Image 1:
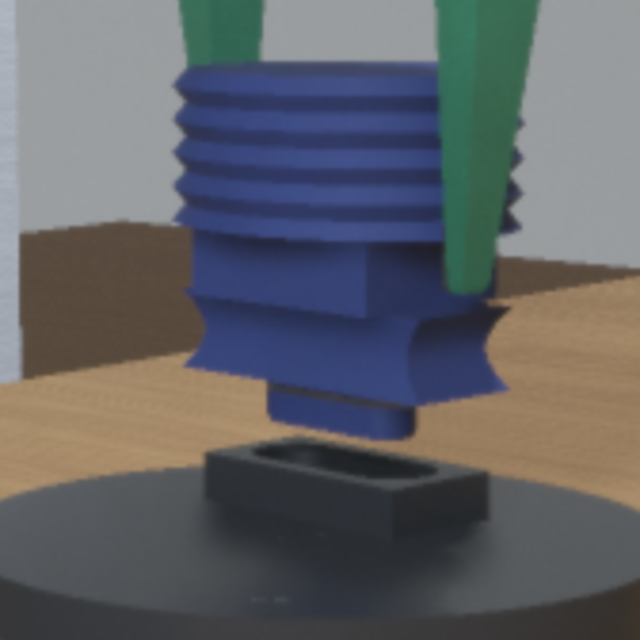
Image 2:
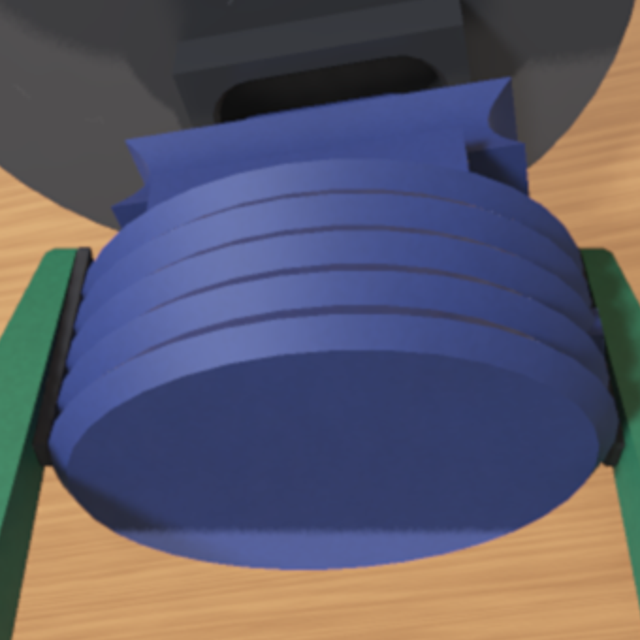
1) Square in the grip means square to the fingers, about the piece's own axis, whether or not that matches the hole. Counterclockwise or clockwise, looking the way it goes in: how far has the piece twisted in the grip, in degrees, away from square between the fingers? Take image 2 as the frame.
counterclockwise, 11.8 degrees
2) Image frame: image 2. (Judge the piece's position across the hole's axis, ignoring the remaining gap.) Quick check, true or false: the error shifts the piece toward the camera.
True
